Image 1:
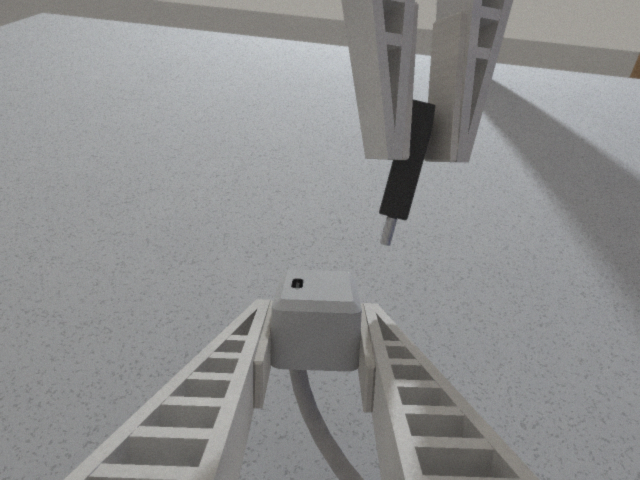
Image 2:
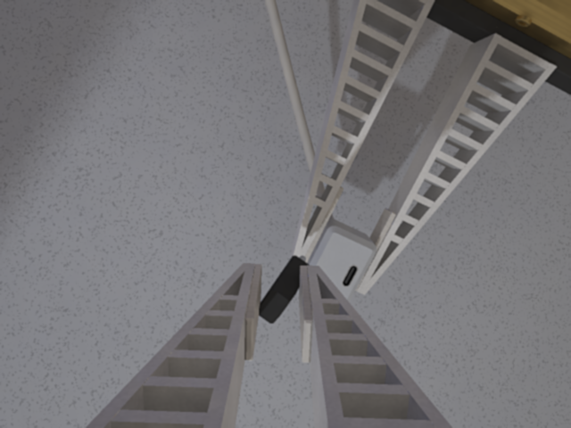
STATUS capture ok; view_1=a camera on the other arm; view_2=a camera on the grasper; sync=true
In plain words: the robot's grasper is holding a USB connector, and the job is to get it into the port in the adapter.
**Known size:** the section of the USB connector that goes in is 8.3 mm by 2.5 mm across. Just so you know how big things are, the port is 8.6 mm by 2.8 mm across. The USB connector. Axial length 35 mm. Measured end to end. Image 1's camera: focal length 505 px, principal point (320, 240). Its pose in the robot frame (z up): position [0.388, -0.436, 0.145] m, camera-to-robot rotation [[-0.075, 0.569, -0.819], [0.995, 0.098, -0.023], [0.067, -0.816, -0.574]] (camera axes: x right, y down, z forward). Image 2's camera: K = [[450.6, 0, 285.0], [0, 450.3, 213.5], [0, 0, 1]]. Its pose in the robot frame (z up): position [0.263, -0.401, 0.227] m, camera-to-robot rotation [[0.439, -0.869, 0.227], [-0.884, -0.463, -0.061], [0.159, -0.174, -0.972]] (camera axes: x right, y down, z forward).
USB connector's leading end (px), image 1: (384, 244)
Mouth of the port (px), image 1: (297, 283)
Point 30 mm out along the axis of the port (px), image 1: (300, 161)
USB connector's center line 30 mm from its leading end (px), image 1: (417, 125)
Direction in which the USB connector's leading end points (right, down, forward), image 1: [-0.25, 0.96, 0.07]
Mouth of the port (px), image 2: (349, 276)
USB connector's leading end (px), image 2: (298, 265)
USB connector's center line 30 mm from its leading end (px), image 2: (276, 300)
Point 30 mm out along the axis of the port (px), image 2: (365, 309)
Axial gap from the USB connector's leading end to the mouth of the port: 10.4 mm
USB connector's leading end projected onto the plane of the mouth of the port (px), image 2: (296, 256)
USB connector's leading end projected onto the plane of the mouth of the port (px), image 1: (382, 284)
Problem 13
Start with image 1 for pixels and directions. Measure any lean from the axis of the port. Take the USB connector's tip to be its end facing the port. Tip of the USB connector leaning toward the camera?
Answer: Yes
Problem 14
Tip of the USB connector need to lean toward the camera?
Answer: No
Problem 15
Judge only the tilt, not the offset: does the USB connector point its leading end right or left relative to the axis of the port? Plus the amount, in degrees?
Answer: Left, 12°
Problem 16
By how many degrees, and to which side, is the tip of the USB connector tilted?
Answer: 12° to the left
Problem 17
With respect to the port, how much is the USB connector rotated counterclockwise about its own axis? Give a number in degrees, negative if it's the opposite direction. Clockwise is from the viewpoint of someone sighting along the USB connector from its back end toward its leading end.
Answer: -7
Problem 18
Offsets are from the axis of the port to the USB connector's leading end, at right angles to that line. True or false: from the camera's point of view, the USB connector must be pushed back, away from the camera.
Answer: False
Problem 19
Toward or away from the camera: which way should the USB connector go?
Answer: Toward the camera
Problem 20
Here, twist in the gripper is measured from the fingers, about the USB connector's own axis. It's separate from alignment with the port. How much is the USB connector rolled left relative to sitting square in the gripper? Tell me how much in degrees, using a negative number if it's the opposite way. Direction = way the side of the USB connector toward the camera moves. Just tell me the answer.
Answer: 30
